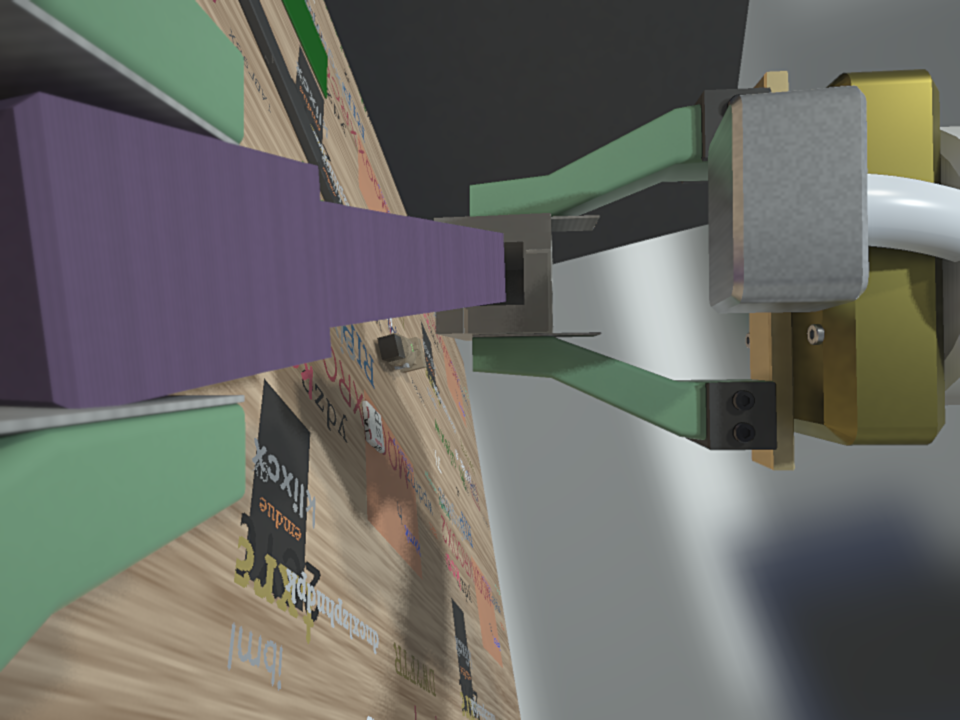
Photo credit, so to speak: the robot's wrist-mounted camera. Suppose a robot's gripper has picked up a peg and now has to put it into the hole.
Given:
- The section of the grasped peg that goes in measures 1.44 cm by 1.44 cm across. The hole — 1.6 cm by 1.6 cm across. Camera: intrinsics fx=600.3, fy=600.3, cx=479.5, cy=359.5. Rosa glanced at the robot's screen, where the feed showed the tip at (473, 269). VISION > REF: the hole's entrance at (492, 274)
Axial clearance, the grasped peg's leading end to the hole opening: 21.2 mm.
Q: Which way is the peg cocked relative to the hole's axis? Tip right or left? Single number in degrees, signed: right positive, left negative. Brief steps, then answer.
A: Tip at (473, 269)
50 mm back along its center line: (345, 268)
If it were straight, that would be at (424, 213)
The difference has a component of 82.6 px left
At about 6.96 px/mm, that's 82.6 / 6.96 = 11.9 mm
Its rear end leans asin(11.9 / 50) = 14° that way, so its tip points right
So: 14
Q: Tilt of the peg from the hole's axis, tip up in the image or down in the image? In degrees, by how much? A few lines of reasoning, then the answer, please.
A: Tip at (473, 269)
50 mm back along its center line: (345, 268)
If it were straight, that would be at (424, 213)
The difference has a component of 50.0 px down in the image
At about 7.16 px/mm, that's 50.0 / 7.16 = 7.0 mm
Its rear end leans asin(7.0 / 50) = 8° that way, so its tip points up in the image
So: up, 8 degrees
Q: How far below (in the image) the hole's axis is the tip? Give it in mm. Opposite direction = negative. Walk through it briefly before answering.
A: Tip at (473, 269), hole at (492, 274)
Gap along the axis ≈ 21.2 mm
Pushed straight in, it lands at (485, 281)
Its miss has a component of 7.5 px down in the image
Scale that way ≈ 3.93 px/mm
Offset = 7.5 / 3.93 = 1.9 mm
So: 1.9
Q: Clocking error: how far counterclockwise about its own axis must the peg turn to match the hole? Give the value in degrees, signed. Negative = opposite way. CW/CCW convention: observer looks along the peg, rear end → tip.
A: 1
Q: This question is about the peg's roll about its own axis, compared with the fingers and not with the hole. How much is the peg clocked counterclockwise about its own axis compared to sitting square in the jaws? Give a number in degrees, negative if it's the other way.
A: -1
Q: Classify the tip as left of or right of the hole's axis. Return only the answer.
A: left
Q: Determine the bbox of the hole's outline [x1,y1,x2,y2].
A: [460, 241, 524, 306]
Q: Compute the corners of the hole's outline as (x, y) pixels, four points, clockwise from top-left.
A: (460, 244), (523, 241), (524, 304), (461, 306)
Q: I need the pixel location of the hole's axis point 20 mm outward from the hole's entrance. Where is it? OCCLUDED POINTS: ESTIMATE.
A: (482, 261)
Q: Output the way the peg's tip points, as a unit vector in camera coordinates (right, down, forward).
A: [0.36, -0.14, 0.92]
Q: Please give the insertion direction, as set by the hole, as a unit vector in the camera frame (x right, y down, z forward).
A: [0.13, 0.00, 0.99]
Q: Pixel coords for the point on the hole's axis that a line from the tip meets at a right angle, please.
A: (482, 260)
